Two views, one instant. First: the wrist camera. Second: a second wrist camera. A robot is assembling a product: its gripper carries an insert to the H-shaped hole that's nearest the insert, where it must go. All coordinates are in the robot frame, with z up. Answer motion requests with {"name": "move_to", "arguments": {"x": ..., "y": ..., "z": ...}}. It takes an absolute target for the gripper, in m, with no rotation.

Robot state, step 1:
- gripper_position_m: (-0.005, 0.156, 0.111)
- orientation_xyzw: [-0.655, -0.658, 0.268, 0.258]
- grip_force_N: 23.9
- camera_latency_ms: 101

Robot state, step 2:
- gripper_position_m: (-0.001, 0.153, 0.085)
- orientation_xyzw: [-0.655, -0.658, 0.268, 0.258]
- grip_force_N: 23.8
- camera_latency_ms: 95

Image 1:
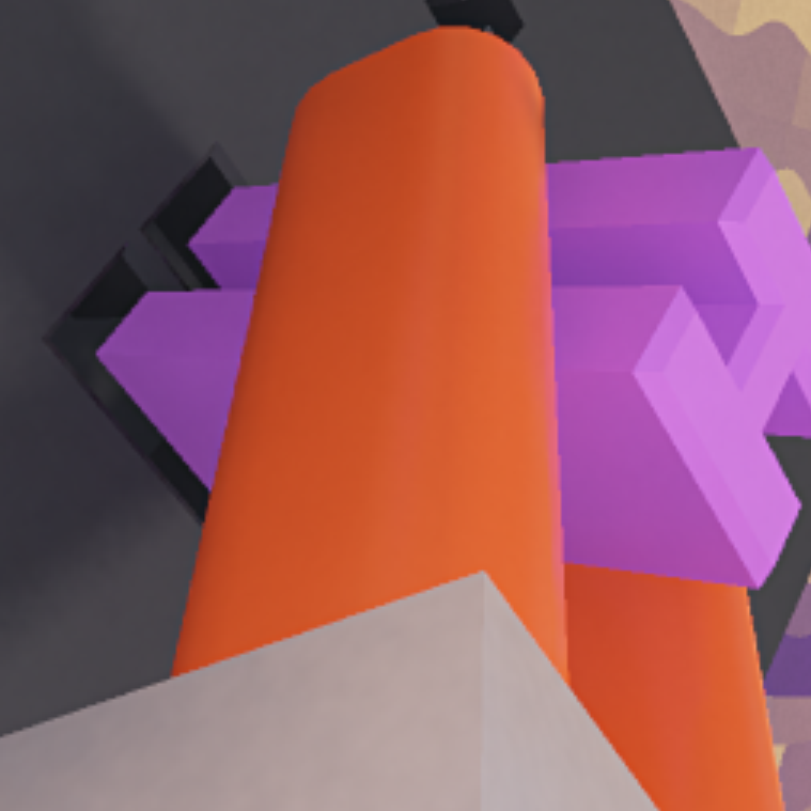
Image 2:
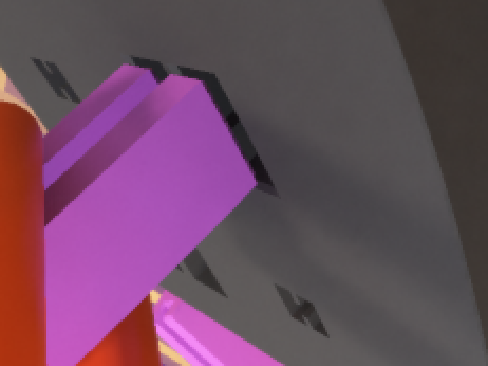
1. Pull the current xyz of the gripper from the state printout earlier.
(-0.001, 0.153, 0.085)
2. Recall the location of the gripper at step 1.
(-0.005, 0.156, 0.111)
